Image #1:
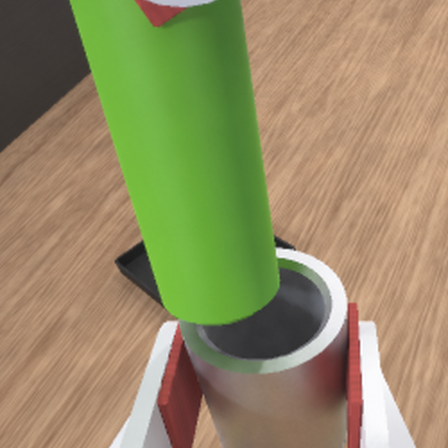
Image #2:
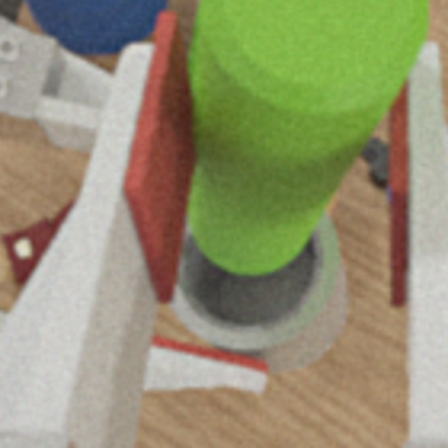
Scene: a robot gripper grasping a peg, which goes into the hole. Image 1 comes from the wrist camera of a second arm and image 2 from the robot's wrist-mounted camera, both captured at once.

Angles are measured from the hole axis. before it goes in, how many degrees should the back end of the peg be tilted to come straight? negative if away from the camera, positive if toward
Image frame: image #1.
+11°
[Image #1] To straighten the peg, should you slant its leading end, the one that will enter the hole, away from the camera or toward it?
away
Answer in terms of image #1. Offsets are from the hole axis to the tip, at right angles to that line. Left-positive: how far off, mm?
7.1 mm
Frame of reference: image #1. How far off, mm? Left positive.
7.1 mm
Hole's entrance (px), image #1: [262, 305]
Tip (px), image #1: [223, 295]
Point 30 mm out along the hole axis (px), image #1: [239, 178]
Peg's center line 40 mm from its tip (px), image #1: [174, 76]
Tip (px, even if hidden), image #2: [250, 214]
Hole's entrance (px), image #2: [248, 257]
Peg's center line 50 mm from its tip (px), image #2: [275, 134]
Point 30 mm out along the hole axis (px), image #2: [224, 221]
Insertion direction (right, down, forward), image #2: [0.06, 0.31, 0.95]
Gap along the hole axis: 4.1 mm
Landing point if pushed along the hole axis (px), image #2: [252, 219]
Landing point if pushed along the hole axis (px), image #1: [226, 309]
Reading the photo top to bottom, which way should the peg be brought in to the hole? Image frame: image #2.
Toward the bottom
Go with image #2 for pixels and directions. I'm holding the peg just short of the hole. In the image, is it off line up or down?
up
